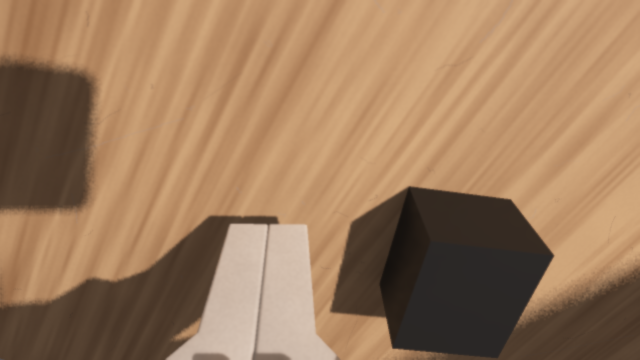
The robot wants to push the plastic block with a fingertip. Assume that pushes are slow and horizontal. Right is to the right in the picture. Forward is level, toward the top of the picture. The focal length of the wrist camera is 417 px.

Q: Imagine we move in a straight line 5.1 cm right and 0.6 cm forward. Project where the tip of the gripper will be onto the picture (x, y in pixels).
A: (472, 218)

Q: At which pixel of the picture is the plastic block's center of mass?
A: (453, 271)

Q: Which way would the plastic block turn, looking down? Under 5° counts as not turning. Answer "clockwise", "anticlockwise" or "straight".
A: clockwise
